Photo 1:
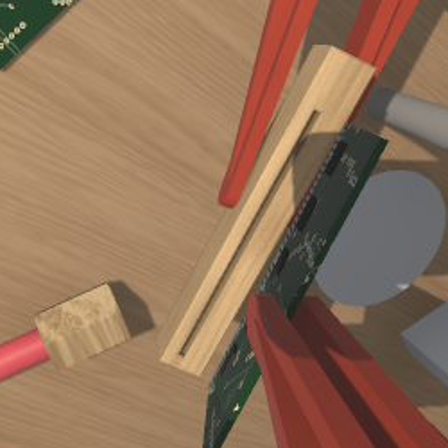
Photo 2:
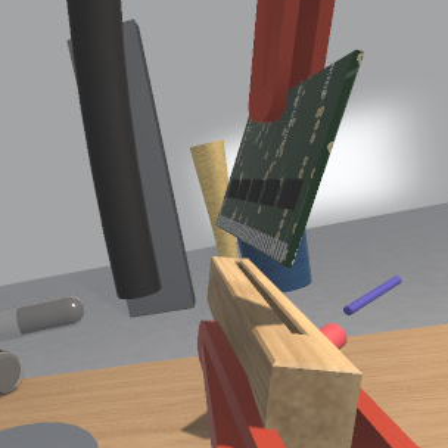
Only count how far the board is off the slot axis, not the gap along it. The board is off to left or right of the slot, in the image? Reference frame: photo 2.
Left
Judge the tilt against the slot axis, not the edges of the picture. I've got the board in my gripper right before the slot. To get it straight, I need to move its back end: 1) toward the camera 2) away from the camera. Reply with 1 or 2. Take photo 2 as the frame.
1
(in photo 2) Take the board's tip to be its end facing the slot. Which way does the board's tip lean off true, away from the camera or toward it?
Toward
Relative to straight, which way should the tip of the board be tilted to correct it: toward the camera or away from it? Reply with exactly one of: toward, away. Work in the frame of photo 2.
away
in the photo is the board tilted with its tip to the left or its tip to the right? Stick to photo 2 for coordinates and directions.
left
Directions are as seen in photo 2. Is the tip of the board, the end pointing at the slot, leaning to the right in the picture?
No
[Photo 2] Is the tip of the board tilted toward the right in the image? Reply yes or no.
no
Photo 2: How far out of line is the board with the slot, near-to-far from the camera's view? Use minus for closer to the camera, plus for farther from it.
-1.6 mm
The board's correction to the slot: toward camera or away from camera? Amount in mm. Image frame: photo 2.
Away from camera, 1.6 mm.
